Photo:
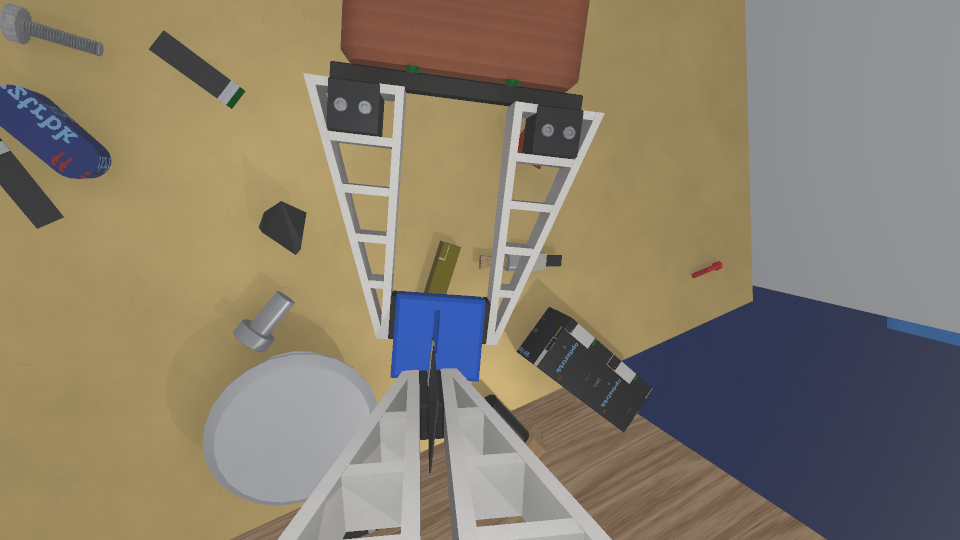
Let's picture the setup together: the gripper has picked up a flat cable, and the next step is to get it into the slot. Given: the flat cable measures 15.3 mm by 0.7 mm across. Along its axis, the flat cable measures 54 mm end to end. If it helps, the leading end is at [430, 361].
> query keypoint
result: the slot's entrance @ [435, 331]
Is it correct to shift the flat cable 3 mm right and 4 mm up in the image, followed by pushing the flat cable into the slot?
Not yet. Tilt the flat cable's tail end 2.6° up in the image, pivoting on its leading end. Then make that move, and push it straight in.
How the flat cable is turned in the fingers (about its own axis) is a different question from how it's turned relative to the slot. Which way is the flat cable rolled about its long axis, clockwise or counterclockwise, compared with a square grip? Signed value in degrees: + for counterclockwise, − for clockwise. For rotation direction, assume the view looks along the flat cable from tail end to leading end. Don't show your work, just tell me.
-7.1
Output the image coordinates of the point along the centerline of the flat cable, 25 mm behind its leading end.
[431, 388]
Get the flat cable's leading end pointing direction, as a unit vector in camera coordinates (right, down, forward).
[-0.12, -0.09, 0.99]
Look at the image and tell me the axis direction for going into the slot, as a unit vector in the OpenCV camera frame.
[-0.13, -0.04, 0.99]
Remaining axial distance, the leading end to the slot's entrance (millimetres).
Can't tell exactly from nearly end-on: probably 17 to 35 mm. A look from the side would help.
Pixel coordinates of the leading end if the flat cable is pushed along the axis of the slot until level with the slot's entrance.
[428, 342]
